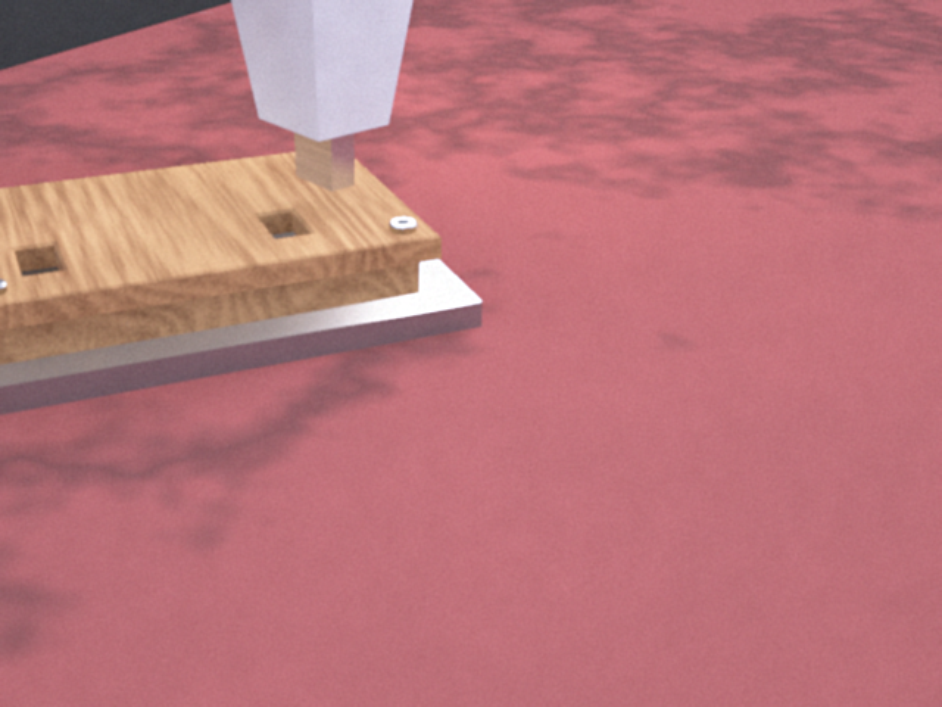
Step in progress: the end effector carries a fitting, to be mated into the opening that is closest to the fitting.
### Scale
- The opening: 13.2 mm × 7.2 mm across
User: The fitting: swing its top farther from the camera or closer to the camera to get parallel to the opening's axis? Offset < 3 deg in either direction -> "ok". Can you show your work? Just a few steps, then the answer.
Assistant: Bottom at (325, 181)
30 mm back along its center line: (321, 27)
If it were straight, that would be at (318, 27)
The difference has a component of 0.2 px farther from the camera
At about 1.27 px/mm, that's 0.2 / 1.27 = 0.2 mm
Its top leans asin(0.2 / 30) = 0° that way
Answer: ok
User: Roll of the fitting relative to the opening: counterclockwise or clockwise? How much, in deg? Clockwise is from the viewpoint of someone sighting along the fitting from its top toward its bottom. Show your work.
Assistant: Across its bottom, its midline runs from (314, 184) to (335, 178)
Matched to the opening, that would run from (312, 182) to (337, 179)
So it's rolled about 20° counterclockwise
Answer: counterclockwise, 20 deg
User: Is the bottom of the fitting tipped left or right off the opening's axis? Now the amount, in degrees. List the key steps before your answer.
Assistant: Bottom at (325, 181)
30 mm back along its center line: (321, 27)
If it were straight, that would be at (318, 27)
The difference has a component of 2.9 px right
At about 5.43 px/mm, that's 2.9 / 5.43 = 0.5 mm
Its top leans asin(0.5 / 30) = 1° that way, so its bottom points left
Answer: left, 1 deg
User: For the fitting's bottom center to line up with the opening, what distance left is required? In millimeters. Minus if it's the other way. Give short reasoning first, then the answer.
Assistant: Bottom at (325, 181), opening at (284, 223)
Gap along the axis ≈ 5.0 mm
Pushed straight in, it lands at (326, 205)
Its miss has a component of 42.8 px right
Scale that way ≈ 5.18 px/mm
Offset = 42.8 / 5.18 = 8.3 mm
Answer: 8.3
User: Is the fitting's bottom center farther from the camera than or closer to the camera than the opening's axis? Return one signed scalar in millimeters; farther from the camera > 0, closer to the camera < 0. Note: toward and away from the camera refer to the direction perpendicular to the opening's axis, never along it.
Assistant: 8.7
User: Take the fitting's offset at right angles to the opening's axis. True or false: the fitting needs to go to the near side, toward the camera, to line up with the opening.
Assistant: True
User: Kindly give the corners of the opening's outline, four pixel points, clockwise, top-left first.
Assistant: (256, 214), (292, 209), (312, 232), (275, 238)
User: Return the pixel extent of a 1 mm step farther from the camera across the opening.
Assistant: 1.9
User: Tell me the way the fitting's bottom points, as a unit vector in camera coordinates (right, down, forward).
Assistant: [-0.03, 0.89, 0.45]
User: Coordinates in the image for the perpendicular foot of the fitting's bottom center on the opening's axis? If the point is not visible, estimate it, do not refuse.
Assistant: (282, 198)
